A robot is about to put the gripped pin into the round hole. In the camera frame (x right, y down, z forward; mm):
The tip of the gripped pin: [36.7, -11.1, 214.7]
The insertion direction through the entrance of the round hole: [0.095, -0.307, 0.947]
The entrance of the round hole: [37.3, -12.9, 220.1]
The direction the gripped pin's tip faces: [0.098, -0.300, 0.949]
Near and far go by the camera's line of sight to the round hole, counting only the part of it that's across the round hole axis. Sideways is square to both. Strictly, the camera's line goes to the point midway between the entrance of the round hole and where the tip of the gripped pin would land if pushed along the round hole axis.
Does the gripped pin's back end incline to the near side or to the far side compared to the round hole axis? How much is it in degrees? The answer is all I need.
0.4° to the near side
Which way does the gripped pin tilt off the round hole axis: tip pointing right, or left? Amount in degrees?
0.0°
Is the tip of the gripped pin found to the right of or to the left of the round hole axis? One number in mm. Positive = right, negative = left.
0
